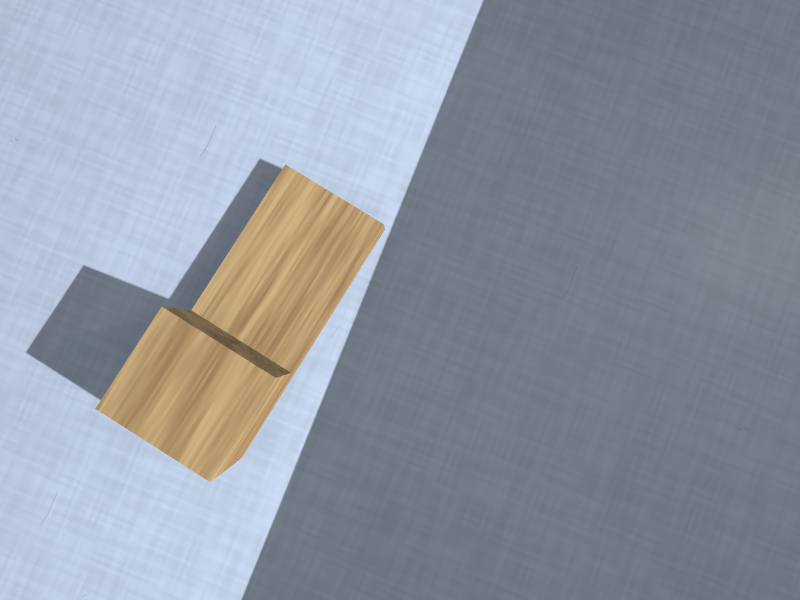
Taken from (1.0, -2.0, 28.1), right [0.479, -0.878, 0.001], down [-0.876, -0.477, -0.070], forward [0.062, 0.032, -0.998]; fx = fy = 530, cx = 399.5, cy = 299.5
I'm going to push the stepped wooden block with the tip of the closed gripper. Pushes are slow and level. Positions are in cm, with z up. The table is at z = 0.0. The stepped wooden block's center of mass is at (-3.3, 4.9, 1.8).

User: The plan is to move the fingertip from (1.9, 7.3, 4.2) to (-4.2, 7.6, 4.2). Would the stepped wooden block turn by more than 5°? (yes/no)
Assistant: yes
